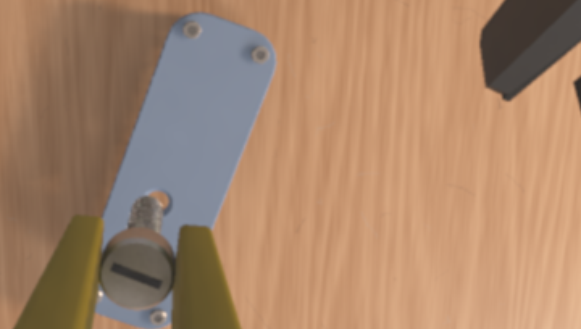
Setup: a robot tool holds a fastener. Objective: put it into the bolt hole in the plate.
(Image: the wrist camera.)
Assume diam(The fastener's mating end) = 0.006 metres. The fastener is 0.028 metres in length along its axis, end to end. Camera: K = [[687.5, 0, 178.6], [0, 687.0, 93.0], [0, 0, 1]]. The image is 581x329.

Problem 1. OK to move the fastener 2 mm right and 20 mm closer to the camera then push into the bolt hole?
No. That move goes the wrong way. Shift the fastener 2 mm right and 20 mm farther from the camera. Then slide it straight in.
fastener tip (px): x=147, y=210
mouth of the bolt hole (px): x=157, y=203
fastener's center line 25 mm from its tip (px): x=137, y=266
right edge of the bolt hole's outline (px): x=168, y=204
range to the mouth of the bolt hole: 19.2 cm
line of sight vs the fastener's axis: 20°
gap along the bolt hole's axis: 58 mm
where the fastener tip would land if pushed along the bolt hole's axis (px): x=156, y=133
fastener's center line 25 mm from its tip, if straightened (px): x=140, y=268
